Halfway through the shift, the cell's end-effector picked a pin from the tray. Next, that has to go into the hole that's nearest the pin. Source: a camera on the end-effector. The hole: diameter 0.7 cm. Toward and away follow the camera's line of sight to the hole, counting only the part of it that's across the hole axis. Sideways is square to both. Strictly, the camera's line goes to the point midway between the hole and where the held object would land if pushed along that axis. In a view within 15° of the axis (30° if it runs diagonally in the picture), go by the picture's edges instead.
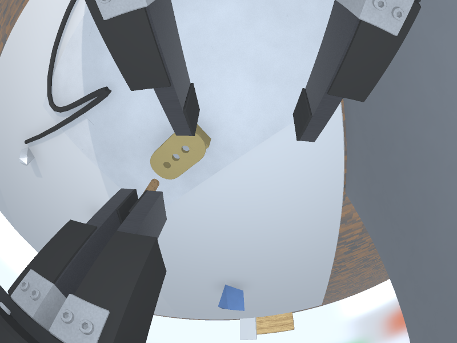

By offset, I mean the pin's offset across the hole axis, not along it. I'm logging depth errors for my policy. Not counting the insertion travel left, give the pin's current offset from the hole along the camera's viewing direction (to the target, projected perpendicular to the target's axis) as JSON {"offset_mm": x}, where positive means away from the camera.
{"offset_mm": -3.6}
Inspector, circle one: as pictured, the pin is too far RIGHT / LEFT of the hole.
Left
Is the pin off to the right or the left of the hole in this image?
The left
